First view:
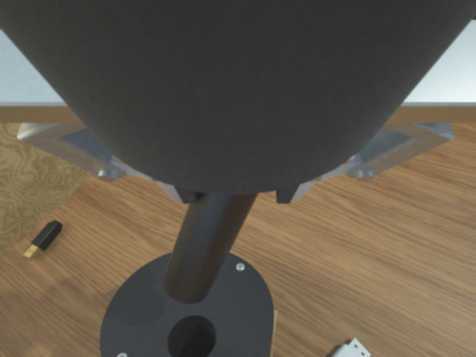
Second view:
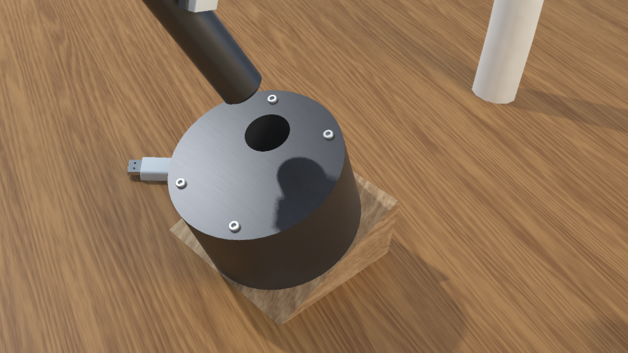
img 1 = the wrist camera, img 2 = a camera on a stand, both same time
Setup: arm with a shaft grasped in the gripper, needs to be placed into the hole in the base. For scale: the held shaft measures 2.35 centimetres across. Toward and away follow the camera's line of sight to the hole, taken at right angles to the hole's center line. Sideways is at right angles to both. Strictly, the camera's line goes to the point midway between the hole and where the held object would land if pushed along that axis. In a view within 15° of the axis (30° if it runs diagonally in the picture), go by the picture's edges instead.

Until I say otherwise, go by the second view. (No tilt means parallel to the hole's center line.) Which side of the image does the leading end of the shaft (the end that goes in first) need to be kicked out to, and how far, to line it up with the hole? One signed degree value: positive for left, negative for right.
13°
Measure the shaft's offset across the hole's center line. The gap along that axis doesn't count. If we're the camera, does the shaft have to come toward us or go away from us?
away from us
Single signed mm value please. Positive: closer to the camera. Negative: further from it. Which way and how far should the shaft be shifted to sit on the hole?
-2.0
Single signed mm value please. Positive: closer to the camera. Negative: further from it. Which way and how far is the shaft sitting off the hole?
2.0
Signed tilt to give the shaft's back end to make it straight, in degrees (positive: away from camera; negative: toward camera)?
-16°
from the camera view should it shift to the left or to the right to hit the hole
to the right
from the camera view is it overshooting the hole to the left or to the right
to the left
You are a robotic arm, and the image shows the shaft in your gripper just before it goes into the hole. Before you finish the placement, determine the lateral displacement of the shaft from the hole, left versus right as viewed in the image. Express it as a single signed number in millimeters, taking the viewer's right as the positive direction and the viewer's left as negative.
-2.4 mm
